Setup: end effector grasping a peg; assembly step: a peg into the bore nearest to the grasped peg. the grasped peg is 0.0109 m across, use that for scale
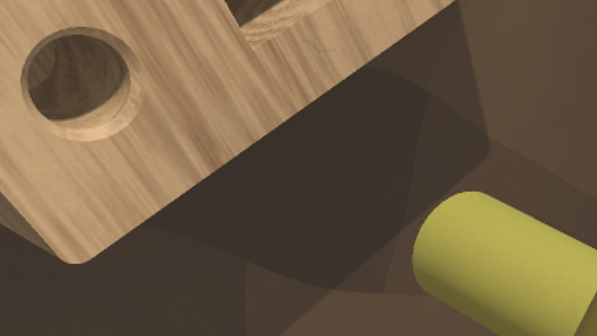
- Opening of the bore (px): (86, 85)
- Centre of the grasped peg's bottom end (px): (460, 245)
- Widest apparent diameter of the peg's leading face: 114 px
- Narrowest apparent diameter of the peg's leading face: 81 px
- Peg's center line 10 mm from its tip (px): (533, 285)
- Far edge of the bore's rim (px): (131, 104)
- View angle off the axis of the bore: 28 deg
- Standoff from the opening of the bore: 68 mm
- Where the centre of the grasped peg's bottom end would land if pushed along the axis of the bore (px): (86, 84)
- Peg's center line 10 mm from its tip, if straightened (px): (537, 278)
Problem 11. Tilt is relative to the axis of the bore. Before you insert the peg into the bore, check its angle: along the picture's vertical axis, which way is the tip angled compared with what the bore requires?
Up
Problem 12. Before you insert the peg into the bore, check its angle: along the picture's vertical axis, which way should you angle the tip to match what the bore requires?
Down
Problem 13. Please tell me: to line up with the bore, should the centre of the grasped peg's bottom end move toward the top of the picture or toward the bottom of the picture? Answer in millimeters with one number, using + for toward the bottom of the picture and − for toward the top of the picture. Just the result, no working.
0
